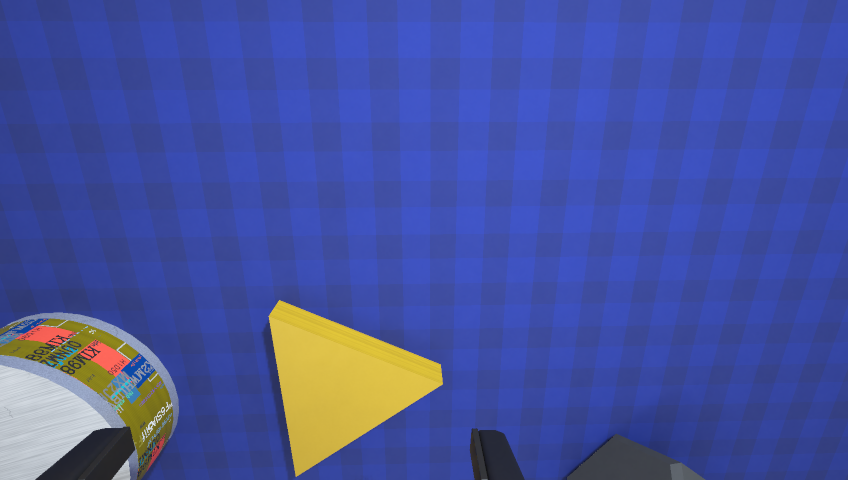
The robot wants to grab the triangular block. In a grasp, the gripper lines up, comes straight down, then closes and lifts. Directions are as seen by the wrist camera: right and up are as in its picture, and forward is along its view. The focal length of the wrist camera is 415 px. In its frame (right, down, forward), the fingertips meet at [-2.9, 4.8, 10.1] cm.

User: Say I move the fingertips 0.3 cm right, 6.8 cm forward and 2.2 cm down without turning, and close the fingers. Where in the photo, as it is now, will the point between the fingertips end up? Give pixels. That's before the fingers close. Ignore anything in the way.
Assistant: [360, 412]

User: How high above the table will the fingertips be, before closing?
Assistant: 2.1 cm

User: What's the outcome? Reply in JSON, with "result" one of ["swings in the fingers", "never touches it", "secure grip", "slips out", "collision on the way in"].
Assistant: {"result": "never touches it"}

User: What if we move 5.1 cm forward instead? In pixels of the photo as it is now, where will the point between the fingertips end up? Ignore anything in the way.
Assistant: [344, 371]

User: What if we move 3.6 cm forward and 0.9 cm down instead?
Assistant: [336, 412]

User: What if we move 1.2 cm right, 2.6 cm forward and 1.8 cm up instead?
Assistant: [367, 339]

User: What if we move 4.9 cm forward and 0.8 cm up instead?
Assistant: [343, 350]

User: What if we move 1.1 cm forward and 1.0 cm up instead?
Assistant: [316, 381]

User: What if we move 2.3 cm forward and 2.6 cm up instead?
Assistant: [327, 314]

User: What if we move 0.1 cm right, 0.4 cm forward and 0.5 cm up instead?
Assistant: [312, 409]
